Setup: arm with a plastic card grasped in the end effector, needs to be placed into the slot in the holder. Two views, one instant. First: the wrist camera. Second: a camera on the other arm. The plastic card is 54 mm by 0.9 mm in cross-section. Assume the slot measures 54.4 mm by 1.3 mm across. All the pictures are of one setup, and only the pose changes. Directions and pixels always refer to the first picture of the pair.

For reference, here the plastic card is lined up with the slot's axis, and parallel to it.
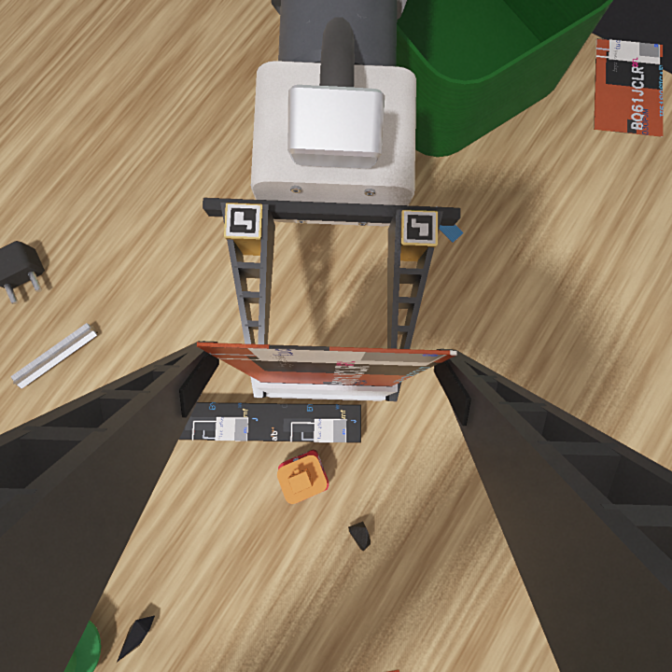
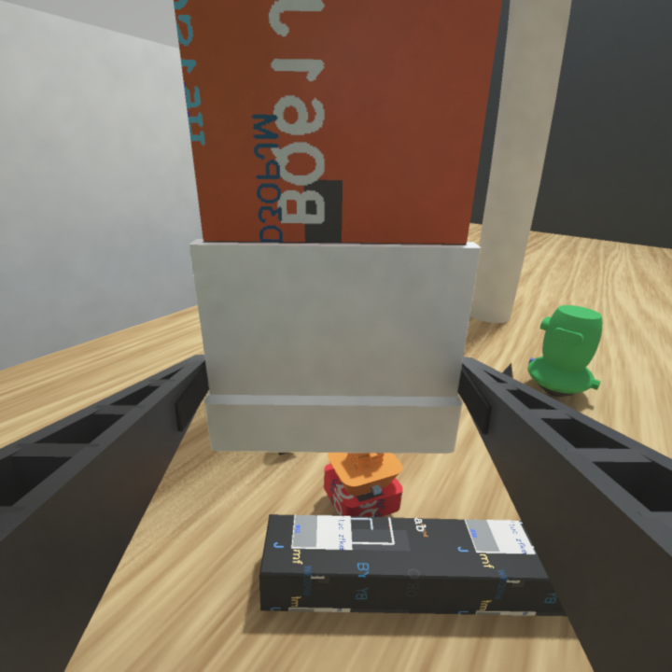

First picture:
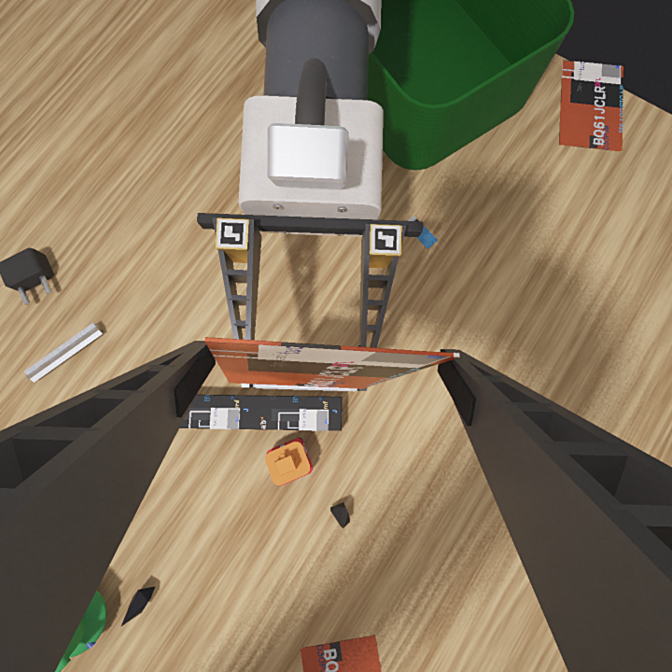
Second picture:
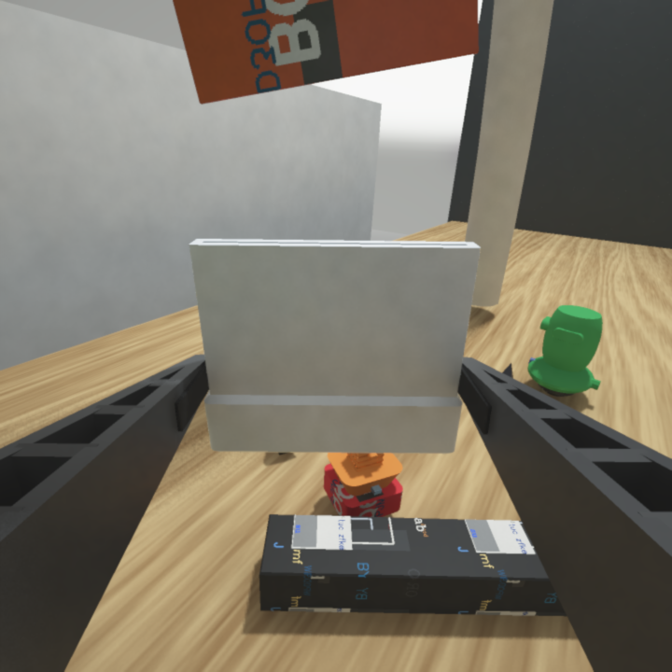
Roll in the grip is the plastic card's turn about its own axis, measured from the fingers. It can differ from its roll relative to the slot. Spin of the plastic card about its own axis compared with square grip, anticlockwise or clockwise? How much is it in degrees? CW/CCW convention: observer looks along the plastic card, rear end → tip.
0°

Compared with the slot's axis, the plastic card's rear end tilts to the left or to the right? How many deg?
right, 10°

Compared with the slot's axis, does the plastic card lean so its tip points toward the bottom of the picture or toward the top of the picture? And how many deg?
down, 1°

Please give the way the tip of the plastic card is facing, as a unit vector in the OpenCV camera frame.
[-0.19, 0.20, 0.96]
